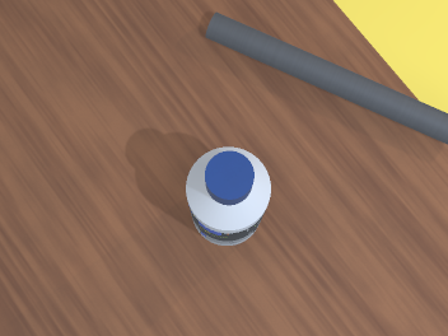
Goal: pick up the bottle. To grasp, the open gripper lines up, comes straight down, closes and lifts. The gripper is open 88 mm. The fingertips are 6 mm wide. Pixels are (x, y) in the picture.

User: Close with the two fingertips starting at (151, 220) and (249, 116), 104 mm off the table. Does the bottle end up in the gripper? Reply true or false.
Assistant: false
